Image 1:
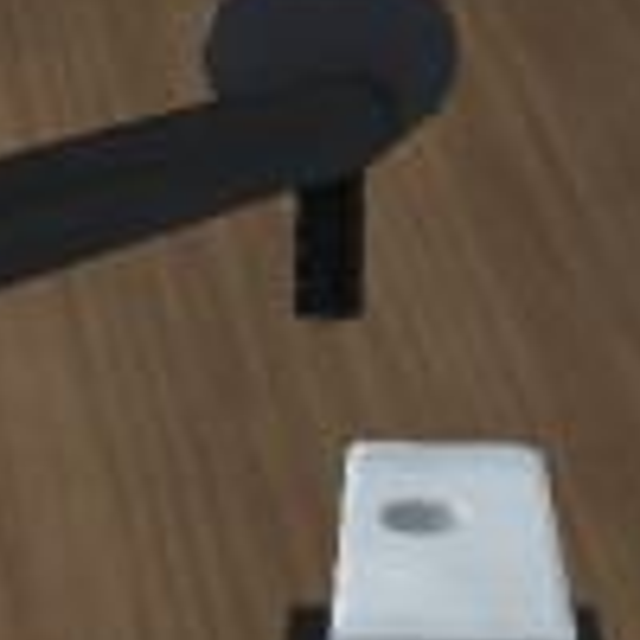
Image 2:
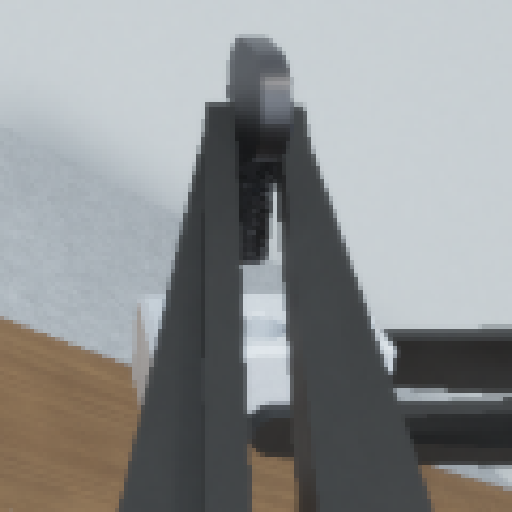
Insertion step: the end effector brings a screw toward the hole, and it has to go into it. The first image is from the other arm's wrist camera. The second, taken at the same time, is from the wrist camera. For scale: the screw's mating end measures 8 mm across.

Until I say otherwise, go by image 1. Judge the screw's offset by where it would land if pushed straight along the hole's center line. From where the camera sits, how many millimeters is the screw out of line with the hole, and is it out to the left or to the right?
10.5 mm, to the left
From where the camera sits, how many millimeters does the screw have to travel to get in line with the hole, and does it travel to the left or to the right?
10.5 mm, to the right
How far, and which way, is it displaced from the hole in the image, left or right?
10.5 mm left
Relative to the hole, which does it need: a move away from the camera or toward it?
toward
